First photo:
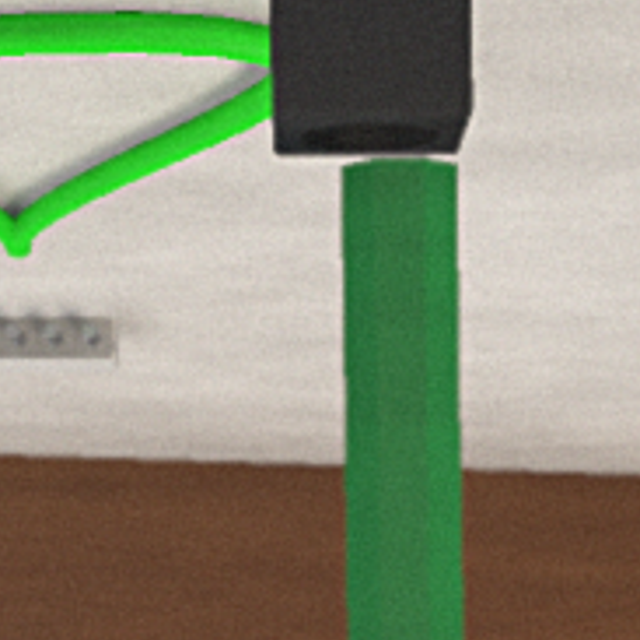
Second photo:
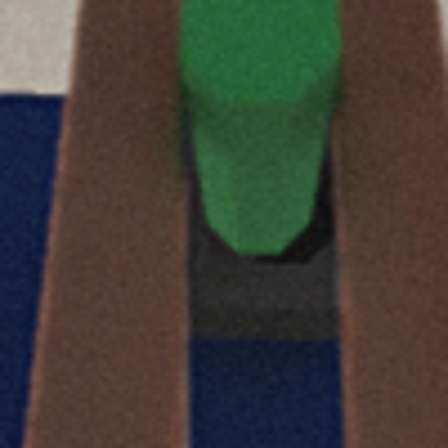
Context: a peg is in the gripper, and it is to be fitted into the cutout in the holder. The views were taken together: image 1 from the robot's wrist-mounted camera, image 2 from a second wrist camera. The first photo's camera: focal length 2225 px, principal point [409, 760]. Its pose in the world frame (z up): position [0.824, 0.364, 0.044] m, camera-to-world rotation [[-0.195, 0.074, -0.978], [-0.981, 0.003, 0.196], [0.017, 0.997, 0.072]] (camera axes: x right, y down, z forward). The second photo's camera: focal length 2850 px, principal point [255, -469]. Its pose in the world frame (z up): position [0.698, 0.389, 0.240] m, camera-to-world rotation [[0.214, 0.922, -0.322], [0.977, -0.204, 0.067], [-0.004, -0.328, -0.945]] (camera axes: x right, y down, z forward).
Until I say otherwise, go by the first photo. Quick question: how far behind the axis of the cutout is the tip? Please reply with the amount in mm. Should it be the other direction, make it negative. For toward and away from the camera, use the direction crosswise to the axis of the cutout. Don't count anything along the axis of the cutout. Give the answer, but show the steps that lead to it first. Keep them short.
Tip at [399, 169], cutout at [369, 137]
Gap along the axis ≈ 2.1 mm
Pushed straight in, it lands at [398, 137]
Its miss has a component of 0.2 px away from the viewer
Scale that way ≈ 3.07 px/mm
Offset = 0.2 / 3.07 = 0.1 mm
Final answer: +0.1
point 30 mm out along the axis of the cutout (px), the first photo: [377, 586]
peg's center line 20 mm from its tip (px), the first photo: [403, 469]
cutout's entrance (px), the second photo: [283, 204]
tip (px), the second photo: [258, 200]
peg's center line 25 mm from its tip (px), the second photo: [258, 162]
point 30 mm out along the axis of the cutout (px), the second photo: [286, 157]
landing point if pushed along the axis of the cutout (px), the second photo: [258, 203]
